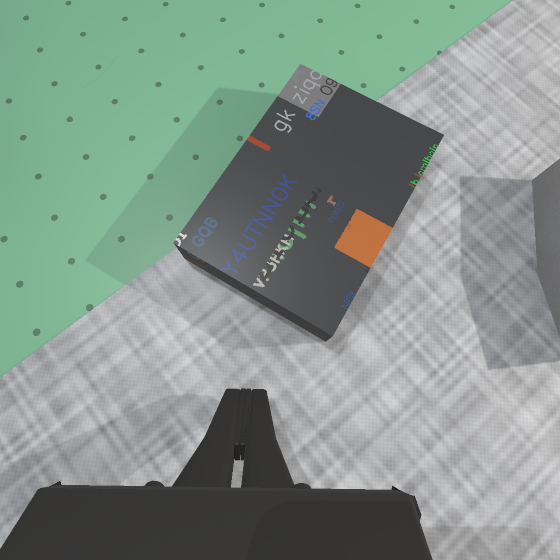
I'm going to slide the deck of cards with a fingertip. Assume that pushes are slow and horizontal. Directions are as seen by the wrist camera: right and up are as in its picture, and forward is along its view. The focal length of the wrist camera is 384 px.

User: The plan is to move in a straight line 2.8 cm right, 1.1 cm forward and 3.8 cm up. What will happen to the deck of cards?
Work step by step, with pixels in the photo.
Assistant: The push goes from (246, 395) to (319, 291).
In the photo, it goes mostly up.
The center of mass is at (312, 197).
The push's line passes right of the center of mass.
Pushing up, right of the center of mass, turns it counterclockwise.
Answer: It slides, and turns counterclockwise by about 10° (seen from above).
